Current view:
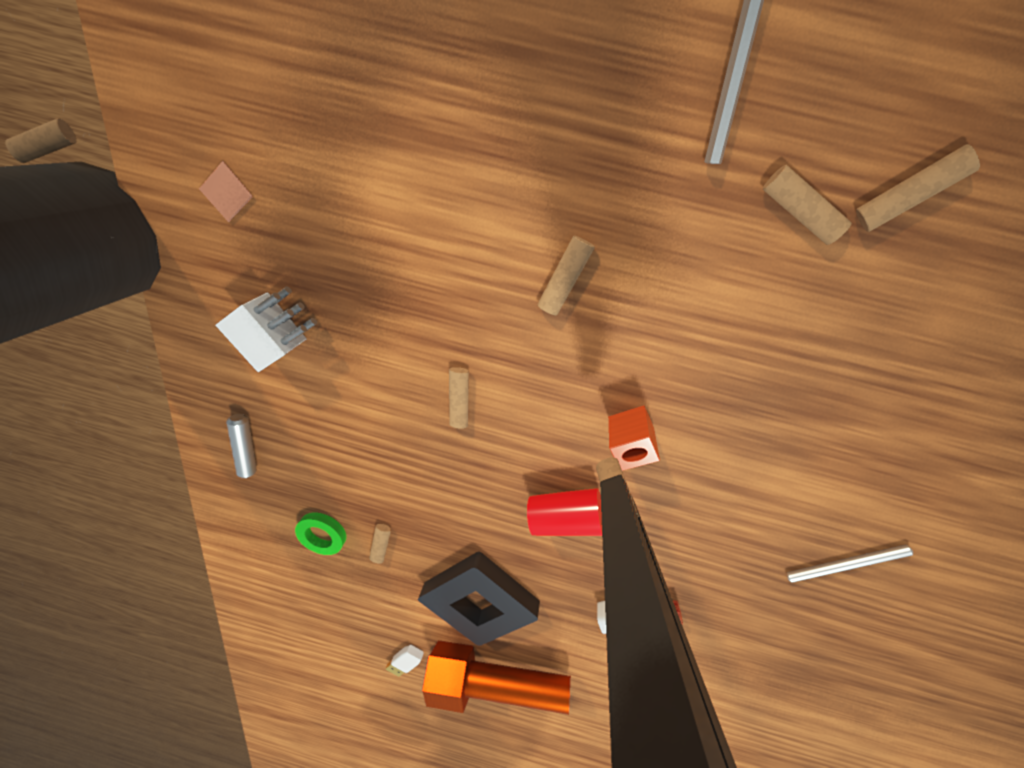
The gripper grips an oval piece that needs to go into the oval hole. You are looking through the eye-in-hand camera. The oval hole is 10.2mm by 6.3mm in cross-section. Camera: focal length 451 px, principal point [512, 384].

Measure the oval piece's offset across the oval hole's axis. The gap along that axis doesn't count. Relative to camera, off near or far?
Near
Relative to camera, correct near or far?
Far
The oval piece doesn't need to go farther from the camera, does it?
Yes, it does.
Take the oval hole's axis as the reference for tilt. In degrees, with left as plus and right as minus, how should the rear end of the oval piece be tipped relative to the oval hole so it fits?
+10°
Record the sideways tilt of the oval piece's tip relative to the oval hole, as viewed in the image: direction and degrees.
Left, 10°
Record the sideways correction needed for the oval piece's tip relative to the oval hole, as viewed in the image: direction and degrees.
Right, 10°
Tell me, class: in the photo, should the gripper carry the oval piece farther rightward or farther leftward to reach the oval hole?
It should carry it farther rightward.
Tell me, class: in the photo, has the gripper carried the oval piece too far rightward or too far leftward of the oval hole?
It has carried it too far leftward.
